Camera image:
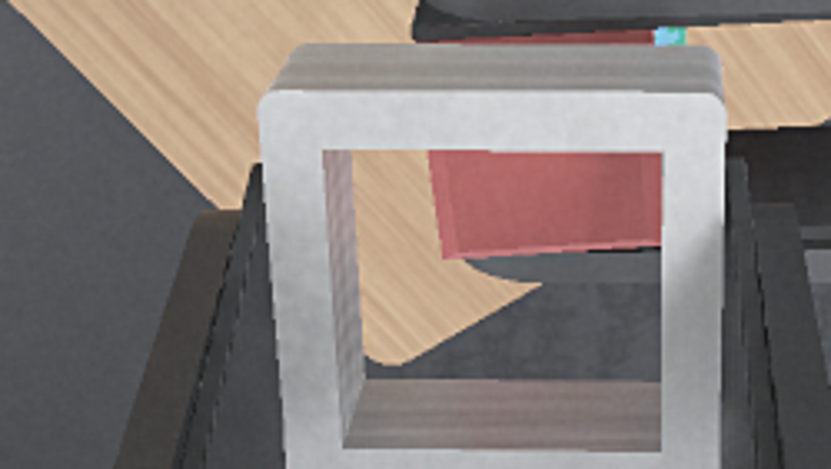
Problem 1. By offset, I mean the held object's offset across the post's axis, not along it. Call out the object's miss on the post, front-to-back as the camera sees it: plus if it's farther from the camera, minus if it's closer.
+0.6 mm
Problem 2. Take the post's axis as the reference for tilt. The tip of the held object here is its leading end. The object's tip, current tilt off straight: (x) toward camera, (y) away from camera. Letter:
y
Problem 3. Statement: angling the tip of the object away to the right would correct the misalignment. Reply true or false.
false
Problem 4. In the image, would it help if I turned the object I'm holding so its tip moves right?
No
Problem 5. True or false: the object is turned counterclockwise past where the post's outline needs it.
False
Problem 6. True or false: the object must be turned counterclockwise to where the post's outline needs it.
True
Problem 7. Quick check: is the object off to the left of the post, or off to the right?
It's off to the left.
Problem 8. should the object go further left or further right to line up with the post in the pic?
further right
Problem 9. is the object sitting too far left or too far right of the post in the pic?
too far left
